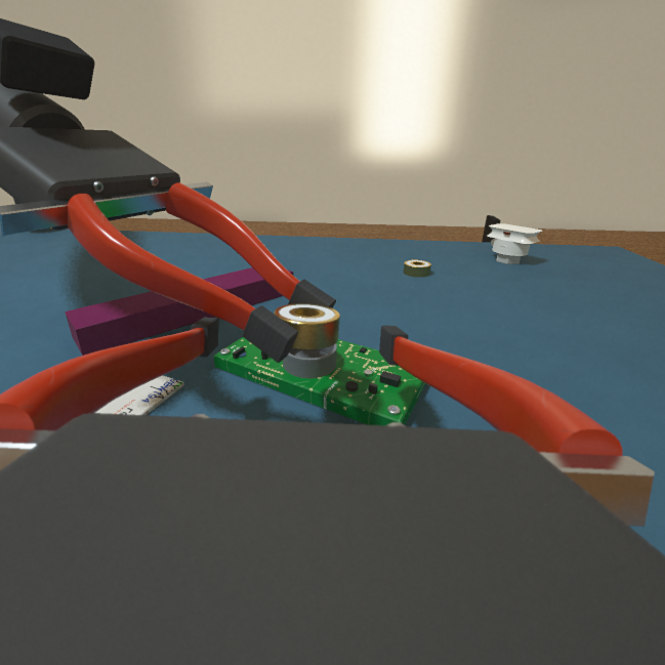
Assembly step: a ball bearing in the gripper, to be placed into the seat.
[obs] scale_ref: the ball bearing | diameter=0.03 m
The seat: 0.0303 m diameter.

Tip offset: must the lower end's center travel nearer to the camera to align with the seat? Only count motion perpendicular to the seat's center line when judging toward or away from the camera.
No
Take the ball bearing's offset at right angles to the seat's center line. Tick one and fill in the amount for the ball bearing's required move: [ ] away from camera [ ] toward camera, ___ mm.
Away from camera, 47.9 mm
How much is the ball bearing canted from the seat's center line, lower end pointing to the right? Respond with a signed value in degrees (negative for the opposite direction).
-3
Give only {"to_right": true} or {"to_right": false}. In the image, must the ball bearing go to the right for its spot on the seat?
{"to_right": true}
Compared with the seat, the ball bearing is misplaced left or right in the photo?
Left
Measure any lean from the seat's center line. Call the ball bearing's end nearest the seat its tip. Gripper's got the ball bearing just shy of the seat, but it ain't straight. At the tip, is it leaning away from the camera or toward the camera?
Toward
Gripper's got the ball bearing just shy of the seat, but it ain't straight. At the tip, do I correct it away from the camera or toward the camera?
Away
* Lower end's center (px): (305,336)
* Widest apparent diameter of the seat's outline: 49 px
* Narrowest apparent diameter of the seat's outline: 24 px
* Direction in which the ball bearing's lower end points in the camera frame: [-0.04, 0.96, 0.28]
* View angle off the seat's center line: 60°
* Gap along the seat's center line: 31.8 mm
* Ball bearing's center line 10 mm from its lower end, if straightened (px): (305,317)
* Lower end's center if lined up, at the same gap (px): (309,297)
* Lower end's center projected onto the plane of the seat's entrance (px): (306,393)
